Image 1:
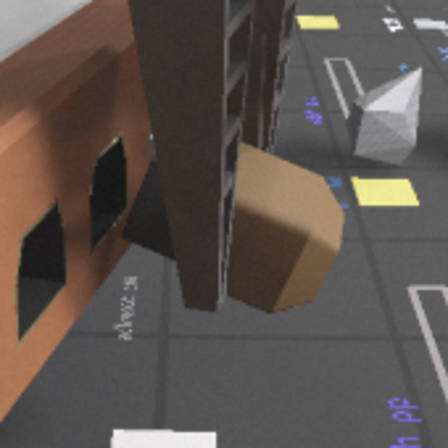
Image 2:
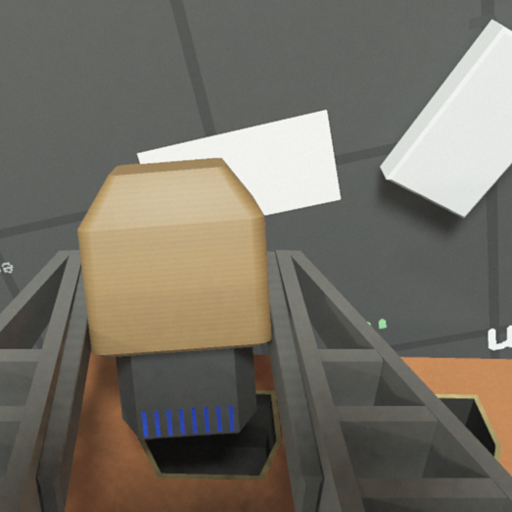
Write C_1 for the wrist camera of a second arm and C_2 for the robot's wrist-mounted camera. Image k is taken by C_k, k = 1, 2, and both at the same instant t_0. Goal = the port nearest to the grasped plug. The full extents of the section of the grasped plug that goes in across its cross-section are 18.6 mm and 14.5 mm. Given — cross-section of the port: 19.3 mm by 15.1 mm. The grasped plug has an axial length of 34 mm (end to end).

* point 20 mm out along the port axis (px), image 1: x=222, y=203
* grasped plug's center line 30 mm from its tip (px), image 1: x=305, y=247
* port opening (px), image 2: x=209, y=431
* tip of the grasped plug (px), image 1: x=145, y=179
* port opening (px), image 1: x=109, y=189
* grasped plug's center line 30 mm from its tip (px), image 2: x=171, y=199
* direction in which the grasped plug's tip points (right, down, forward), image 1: [-0.92, -0.39, 0.03]
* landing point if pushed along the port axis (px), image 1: x=114, y=175

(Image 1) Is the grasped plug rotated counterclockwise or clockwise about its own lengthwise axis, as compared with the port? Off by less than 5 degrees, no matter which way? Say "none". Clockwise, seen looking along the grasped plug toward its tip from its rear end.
none

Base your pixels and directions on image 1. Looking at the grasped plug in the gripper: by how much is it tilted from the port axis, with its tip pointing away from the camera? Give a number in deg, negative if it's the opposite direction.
-13

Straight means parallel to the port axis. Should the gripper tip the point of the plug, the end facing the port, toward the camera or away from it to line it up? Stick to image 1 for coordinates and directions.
Away from it
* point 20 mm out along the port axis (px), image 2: x=213, y=325

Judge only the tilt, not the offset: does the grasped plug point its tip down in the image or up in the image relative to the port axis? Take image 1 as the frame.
up

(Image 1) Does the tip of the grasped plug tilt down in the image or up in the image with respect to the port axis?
up

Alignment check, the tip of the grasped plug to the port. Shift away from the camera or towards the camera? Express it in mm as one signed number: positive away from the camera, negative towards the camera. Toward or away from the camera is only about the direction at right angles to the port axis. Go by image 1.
-2.1

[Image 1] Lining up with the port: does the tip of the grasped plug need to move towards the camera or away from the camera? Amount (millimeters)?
towards, 2.1 mm
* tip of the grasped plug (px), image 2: x=189, y=410
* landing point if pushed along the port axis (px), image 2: x=189, y=438
